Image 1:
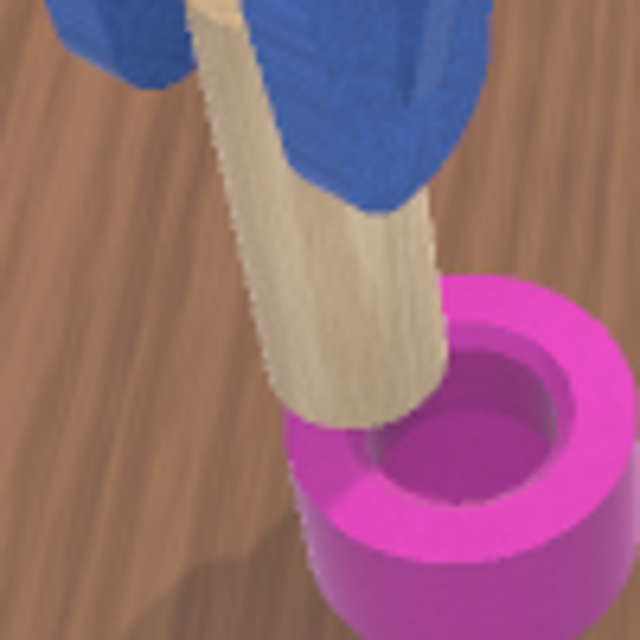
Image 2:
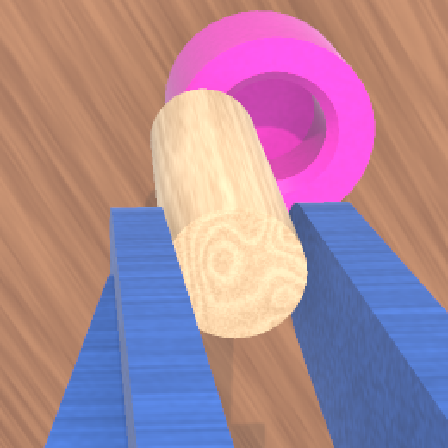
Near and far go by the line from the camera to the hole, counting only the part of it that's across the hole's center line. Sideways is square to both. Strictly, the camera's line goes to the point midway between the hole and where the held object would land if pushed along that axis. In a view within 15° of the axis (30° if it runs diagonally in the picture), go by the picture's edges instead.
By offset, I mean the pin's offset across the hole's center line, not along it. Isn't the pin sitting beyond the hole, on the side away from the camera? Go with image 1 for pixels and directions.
Yes
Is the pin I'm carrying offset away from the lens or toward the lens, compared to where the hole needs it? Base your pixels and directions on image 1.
It's offset away from the lens.
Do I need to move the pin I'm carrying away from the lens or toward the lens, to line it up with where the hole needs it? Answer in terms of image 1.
I need to move it toward the lens.
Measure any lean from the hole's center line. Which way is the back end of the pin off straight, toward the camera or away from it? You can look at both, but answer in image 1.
Away from the camera, by 2°.
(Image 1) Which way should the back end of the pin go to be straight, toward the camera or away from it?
Toward the camera, by 2°.
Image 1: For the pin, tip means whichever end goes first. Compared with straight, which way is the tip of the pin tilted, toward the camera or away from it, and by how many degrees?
Toward the camera, 2°
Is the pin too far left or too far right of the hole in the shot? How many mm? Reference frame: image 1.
Left, 6 mm
